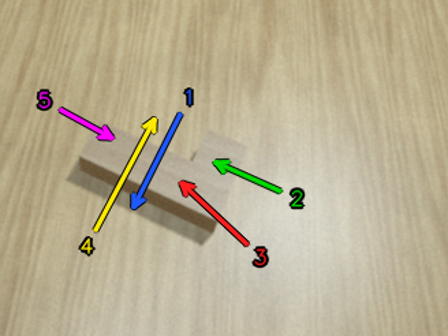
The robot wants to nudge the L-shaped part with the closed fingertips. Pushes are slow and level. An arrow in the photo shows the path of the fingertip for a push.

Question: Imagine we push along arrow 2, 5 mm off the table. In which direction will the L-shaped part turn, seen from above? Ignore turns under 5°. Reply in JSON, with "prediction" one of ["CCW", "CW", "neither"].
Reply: {"prediction": "CCW"}
